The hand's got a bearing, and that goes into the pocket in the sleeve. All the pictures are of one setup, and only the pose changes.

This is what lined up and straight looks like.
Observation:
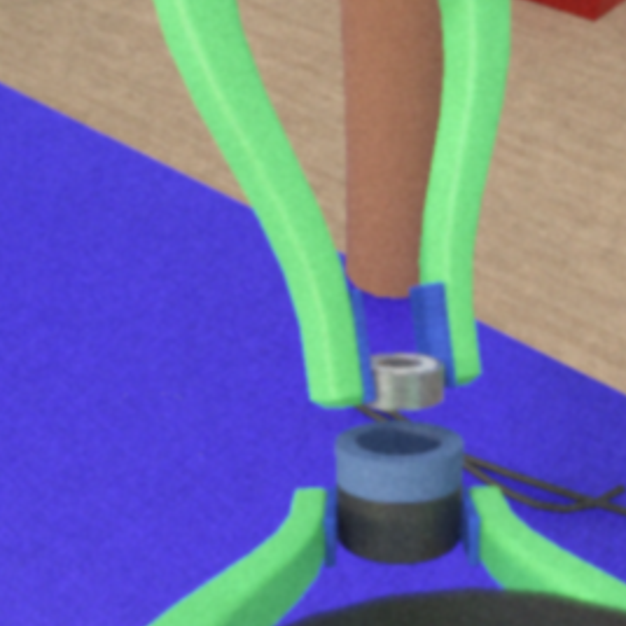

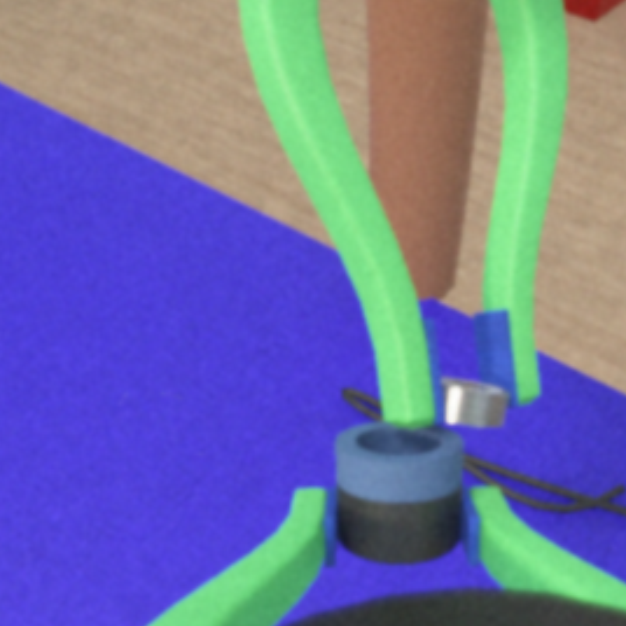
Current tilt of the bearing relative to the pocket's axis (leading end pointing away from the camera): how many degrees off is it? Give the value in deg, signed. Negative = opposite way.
-8

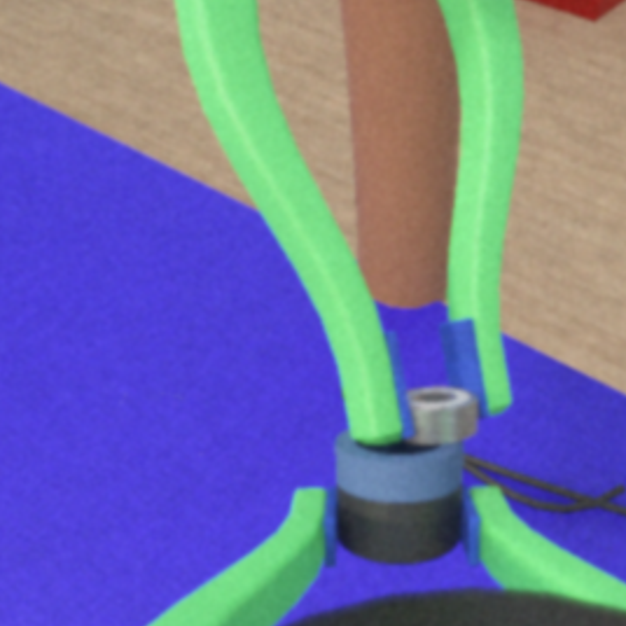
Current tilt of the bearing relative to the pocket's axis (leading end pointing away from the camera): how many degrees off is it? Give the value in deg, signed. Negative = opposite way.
-1

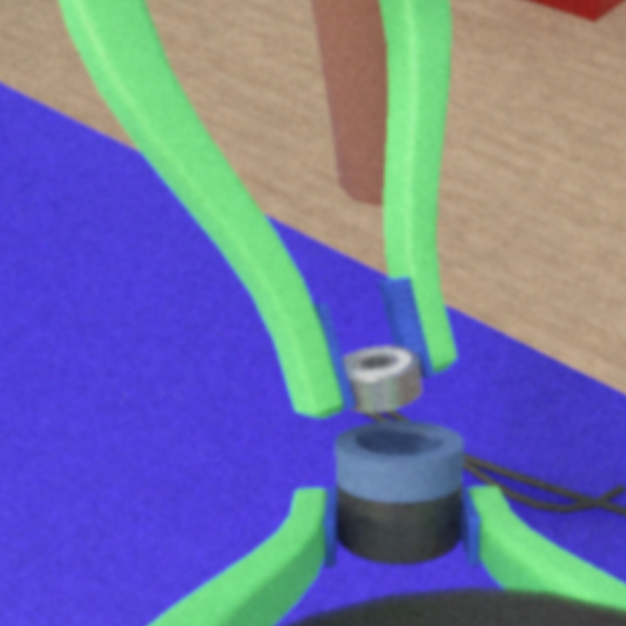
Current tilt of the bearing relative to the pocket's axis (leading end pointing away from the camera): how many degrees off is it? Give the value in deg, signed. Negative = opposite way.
9

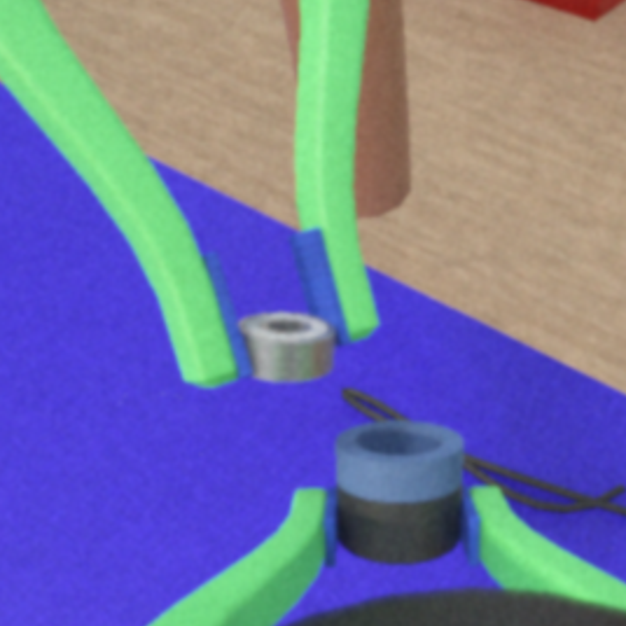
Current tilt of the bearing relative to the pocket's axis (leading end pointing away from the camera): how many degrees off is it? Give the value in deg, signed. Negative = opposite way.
6
